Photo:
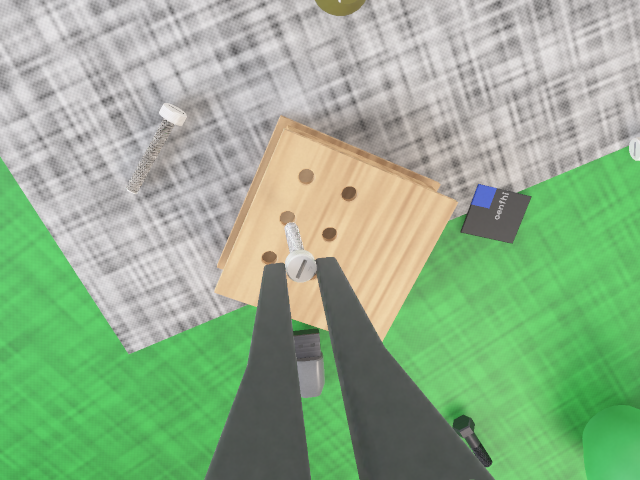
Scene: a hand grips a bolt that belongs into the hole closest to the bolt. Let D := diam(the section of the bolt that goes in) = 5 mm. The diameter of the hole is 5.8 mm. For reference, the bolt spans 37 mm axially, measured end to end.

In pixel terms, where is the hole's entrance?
(287, 218)

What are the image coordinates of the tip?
(291, 228)

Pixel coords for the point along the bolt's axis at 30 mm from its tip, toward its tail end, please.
(299, 260)

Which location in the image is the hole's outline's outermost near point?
(286, 211)

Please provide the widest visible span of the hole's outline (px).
16 px

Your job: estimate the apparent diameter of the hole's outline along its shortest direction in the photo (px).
15 px

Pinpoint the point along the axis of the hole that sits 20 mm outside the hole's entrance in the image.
(291, 239)

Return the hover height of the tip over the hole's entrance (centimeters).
0.75 cm

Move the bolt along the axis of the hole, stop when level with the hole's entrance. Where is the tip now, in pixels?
(289, 220)

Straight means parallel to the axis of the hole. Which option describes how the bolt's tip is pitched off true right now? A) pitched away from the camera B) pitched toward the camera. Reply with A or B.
A
